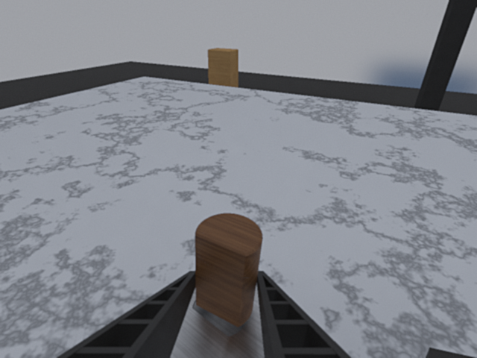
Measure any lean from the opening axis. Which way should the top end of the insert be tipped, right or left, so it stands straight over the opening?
It should be tipped left.

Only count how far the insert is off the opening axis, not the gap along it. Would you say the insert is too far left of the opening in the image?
No

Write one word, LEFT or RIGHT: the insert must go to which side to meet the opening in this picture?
LEFT

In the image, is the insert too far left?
No

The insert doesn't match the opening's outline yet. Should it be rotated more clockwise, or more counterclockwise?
It should be rotated more clockwise.

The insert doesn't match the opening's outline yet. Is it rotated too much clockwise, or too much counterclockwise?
It's rotated too much counterclockwise.

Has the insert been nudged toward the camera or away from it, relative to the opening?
Away from it

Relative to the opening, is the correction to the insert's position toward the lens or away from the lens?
Toward the lens

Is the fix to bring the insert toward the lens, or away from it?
Toward the lens, 0.8 mm.
